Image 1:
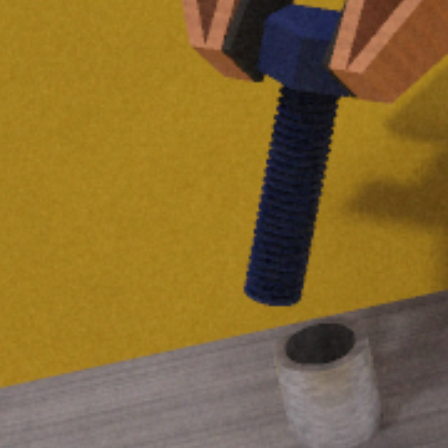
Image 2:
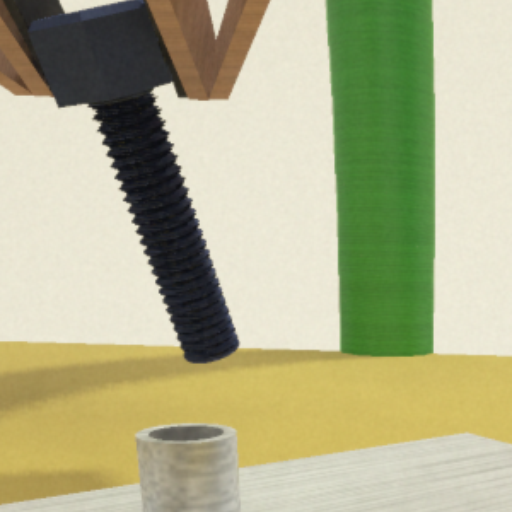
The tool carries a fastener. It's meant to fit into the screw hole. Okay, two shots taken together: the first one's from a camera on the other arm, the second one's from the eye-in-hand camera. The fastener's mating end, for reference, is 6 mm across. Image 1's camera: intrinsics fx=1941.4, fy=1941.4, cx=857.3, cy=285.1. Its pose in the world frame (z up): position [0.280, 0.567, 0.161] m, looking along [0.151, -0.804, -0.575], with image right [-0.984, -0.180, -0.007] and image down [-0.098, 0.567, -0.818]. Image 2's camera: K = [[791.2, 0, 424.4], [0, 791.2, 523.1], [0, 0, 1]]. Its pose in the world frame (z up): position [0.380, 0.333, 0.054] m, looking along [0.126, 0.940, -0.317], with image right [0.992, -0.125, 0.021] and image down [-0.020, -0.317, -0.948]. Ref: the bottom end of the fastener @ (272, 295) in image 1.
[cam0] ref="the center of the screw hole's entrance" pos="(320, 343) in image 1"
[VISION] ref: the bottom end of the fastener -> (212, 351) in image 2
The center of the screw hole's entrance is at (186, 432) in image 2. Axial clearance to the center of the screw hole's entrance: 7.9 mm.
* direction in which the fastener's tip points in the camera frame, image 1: [-0.27, 0.90, 0.34]

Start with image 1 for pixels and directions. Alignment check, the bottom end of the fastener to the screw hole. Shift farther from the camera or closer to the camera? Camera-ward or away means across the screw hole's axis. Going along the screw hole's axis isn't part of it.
farther

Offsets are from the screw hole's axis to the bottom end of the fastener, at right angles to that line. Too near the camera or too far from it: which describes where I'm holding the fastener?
Too near the camera.

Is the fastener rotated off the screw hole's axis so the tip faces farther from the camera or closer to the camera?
closer

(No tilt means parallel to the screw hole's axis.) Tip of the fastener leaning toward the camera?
Yes
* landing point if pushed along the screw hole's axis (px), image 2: (217, 427)
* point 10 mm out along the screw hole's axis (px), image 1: (304, 266)
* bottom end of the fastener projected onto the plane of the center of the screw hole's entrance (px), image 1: (285, 356)

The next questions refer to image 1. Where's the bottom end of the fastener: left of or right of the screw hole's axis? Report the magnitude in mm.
3.7 mm left

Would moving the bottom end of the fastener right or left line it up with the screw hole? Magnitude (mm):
3.7 mm right

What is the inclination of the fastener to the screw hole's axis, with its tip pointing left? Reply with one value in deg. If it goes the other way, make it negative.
20.0
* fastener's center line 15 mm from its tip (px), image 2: (158, 200)
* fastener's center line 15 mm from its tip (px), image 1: (297, 161)
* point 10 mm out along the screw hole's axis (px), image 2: (179, 332)

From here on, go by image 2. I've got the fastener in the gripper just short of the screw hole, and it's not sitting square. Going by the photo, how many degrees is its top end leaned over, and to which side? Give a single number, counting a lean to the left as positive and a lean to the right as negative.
15.6°

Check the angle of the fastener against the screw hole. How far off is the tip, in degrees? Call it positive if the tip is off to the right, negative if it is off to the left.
+15.6°
